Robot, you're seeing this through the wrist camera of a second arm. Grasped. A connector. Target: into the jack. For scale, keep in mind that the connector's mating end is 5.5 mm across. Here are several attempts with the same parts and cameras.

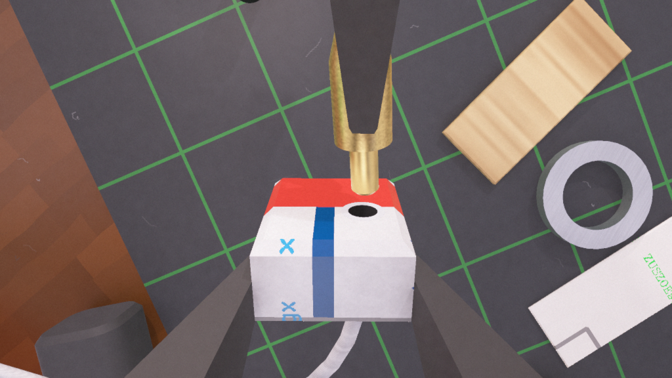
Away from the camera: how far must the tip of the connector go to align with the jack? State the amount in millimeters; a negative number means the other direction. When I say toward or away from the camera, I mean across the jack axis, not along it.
-1
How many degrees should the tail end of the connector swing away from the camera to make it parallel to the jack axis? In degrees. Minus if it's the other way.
+7
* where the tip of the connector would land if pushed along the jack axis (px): (364, 208)

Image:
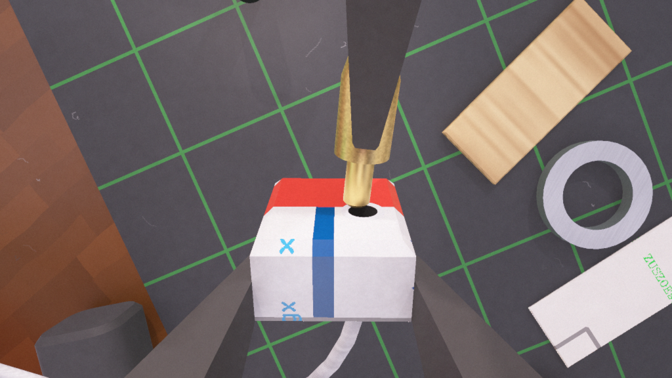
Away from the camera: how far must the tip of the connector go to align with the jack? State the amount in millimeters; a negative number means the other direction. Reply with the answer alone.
-3
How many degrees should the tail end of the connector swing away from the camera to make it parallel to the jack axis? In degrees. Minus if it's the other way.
+2
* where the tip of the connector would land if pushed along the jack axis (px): (355, 205)

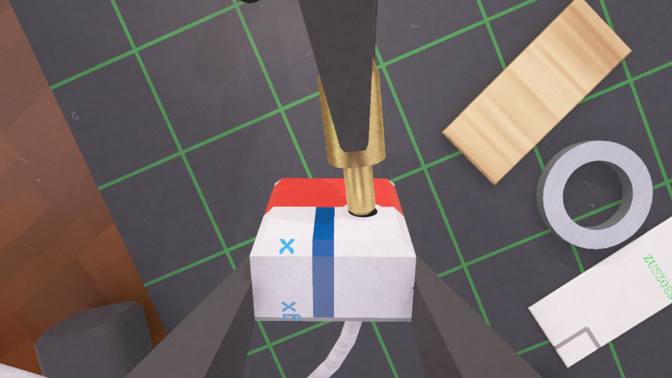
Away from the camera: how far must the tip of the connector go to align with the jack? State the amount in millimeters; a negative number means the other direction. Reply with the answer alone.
+2
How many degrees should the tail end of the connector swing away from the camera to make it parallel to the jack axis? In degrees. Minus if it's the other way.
0
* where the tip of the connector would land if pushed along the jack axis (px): (362, 214)

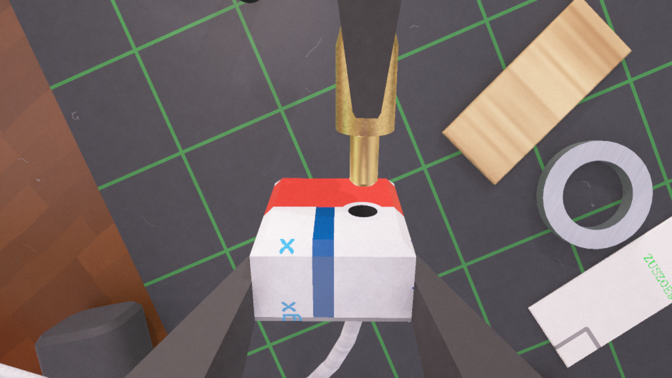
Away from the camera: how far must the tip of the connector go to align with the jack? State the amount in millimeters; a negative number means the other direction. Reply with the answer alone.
0
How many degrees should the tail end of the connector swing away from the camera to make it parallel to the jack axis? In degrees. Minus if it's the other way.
0
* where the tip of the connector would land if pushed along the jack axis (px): (362, 211)

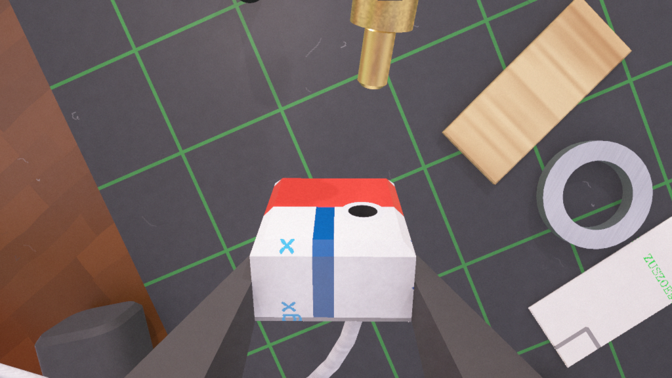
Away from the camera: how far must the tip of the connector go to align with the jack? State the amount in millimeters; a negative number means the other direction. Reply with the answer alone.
-2
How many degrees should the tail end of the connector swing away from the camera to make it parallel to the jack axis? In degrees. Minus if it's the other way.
+8
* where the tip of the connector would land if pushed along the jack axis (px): (367, 207)

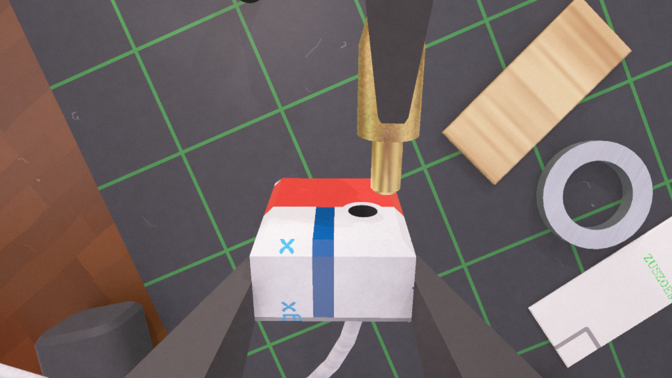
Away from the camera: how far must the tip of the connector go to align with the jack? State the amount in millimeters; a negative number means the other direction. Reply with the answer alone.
+4
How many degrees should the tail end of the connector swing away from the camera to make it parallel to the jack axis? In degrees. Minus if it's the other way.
0
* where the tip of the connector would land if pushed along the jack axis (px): (383, 221)

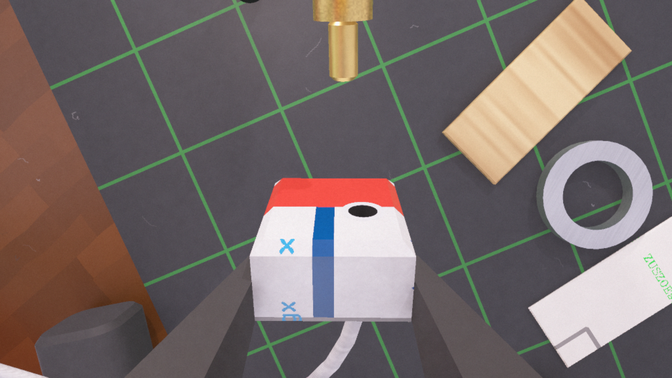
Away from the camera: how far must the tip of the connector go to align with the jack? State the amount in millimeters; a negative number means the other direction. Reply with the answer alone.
-6
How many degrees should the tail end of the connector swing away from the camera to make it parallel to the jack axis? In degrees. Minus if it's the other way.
+2
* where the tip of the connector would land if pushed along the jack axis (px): (342, 198)

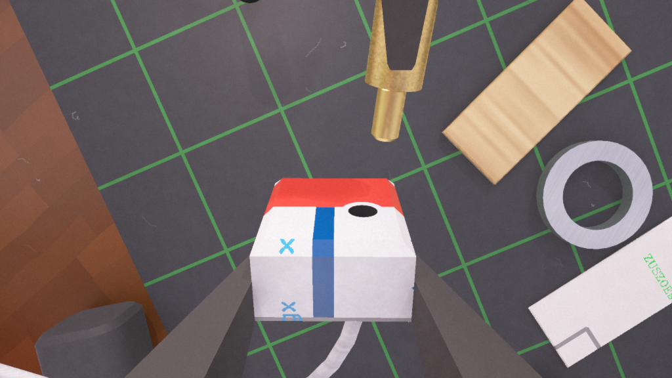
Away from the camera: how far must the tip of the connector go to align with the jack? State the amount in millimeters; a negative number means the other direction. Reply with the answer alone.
-6
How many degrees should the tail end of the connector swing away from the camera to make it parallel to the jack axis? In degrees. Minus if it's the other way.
+3
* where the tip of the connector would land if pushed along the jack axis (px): (381, 200)
